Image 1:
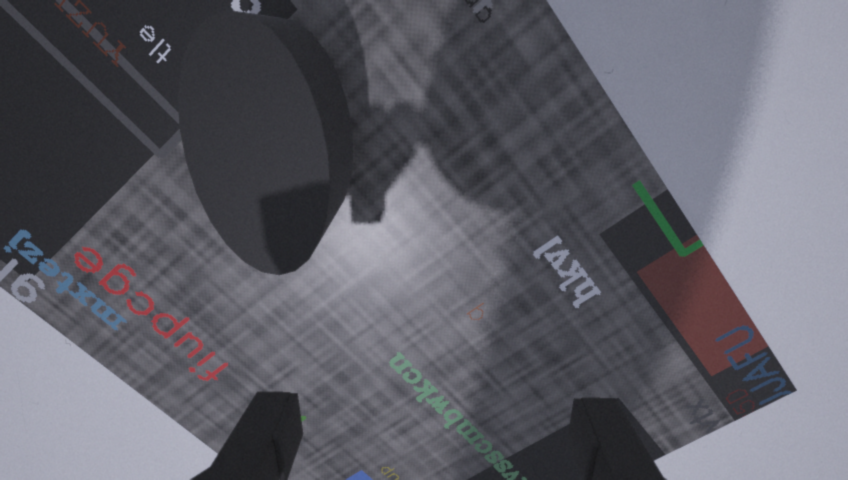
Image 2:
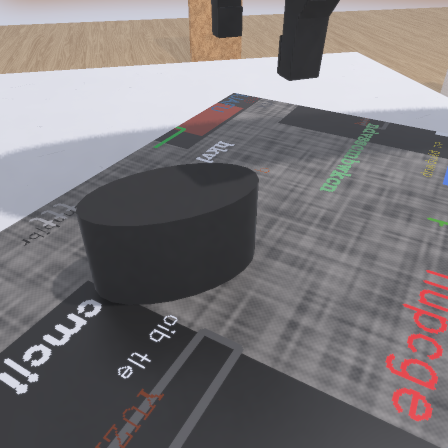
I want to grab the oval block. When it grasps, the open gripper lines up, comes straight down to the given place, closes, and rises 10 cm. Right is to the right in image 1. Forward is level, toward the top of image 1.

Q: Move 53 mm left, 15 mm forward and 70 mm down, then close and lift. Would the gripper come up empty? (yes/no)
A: yes

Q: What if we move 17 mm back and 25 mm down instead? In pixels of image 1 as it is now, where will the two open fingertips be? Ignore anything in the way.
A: (325, 396) and (544, 400)

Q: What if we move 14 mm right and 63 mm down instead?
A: (376, 300) and (563, 303)

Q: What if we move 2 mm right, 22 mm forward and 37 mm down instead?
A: (330, 281) and (555, 284)

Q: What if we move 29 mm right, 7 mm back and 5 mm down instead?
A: (404, 421) and (662, 426)

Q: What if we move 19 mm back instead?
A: (307, 461) and (561, 467)

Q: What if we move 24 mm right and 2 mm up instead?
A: (384, 420) and (660, 426)
